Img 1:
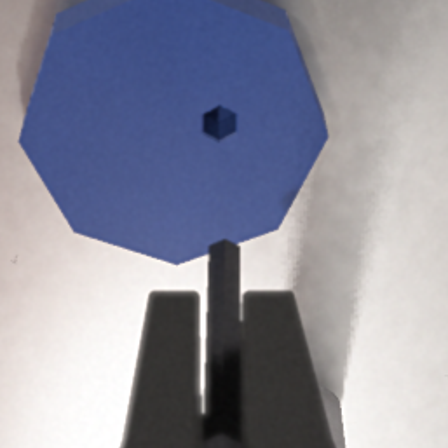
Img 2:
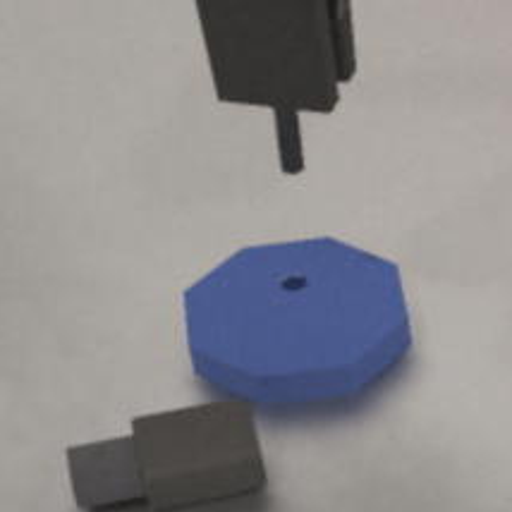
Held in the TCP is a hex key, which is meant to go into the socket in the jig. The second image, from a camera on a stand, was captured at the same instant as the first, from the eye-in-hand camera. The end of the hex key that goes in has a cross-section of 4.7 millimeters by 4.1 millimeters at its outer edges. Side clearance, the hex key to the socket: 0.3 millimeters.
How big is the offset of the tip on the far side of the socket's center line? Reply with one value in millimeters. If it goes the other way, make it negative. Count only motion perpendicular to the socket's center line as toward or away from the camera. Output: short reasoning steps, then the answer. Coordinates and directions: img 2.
Img 2: tip at (292, 168), socket at (294, 282)
Img 1: tip at (224, 251), socket at (219, 124)
Let g be the gap along the axis, d the offset away from img 2's camera, and s the offset to the right in img 2
s ≈ 3.4 mm
In img 2 it looks 20.4 mm out along the axis: 0.81 g + 0.58 d = 20.4
In img 1 it looks -0.1 mm across the axis (right is positive): 0.94 d + 0.34 s = -0.1
Solving: g = 26.1 mm, d = -1.3 mm
So: -1.3
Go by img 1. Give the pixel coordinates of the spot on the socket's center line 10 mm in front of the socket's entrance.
(221, 160)
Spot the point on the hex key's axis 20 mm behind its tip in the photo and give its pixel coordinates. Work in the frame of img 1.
(222, 363)
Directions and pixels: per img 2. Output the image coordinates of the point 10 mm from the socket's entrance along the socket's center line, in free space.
(286, 239)
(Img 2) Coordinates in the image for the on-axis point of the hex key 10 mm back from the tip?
(286, 122)
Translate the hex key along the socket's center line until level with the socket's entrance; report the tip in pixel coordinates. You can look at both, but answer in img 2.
(312, 284)
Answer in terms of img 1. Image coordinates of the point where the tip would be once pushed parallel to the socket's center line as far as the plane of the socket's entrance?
(219, 146)
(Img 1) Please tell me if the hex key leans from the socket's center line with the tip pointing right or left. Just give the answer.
Right
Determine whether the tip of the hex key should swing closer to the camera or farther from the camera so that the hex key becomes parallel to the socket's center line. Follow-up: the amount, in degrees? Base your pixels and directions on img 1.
3 degrees farther
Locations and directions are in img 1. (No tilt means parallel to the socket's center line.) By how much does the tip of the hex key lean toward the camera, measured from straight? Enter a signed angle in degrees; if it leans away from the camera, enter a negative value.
3°
